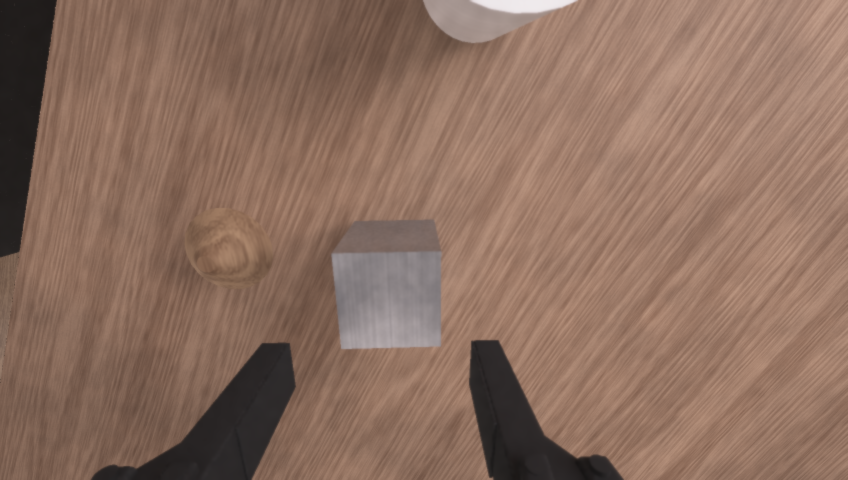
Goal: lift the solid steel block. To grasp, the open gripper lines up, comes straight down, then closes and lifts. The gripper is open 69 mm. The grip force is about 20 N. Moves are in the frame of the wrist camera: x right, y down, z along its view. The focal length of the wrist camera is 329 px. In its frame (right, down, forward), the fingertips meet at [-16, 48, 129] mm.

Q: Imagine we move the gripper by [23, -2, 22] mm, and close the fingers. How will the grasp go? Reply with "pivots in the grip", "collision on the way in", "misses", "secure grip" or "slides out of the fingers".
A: collision on the way in
